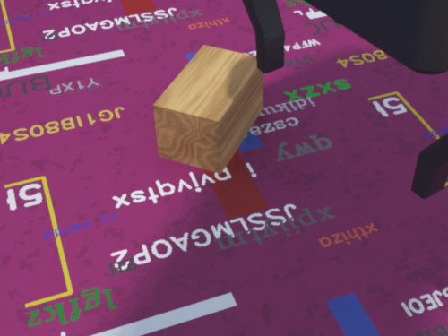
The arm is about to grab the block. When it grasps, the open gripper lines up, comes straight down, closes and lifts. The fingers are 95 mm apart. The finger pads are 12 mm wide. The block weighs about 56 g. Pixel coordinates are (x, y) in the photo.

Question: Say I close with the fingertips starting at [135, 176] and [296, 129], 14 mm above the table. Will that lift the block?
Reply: No.
